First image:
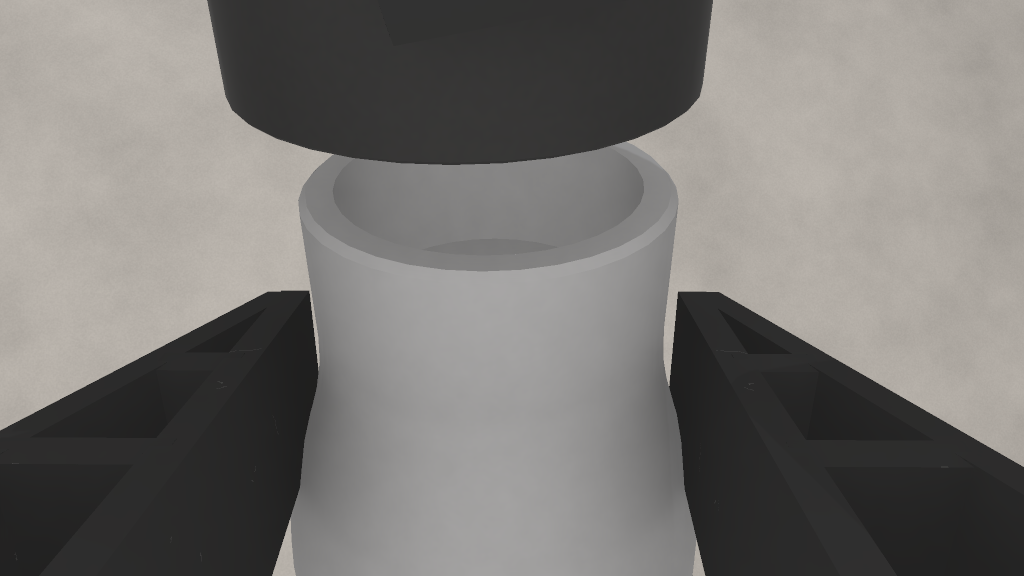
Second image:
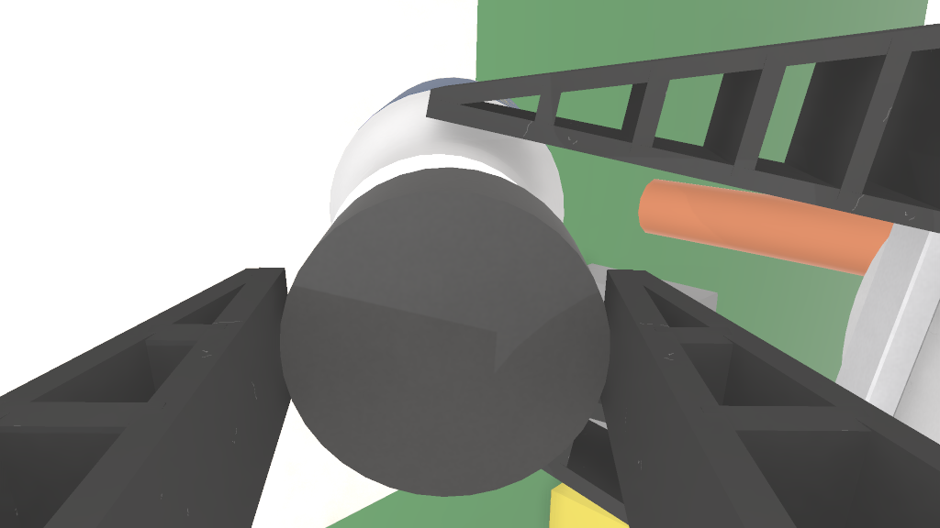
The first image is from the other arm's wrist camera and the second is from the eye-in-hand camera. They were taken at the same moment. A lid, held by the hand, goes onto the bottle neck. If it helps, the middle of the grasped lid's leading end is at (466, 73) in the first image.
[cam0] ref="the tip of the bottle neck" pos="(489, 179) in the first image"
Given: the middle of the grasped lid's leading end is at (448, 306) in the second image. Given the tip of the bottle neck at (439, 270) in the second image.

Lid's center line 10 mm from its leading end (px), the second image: (446, 331)
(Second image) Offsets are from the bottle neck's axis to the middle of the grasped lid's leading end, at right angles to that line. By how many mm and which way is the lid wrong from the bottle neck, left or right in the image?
2.1 mm right
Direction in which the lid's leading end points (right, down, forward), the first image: [0.00, 0.85, 0.53]
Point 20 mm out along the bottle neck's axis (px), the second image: (433, 312)
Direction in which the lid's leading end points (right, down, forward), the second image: [0.00, -0.28, 0.96]
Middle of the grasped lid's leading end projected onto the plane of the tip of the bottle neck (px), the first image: (470, 189)
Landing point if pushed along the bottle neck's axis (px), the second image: (450, 282)
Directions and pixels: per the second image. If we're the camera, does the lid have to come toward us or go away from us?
toward us
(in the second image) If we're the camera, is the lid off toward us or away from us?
away from us
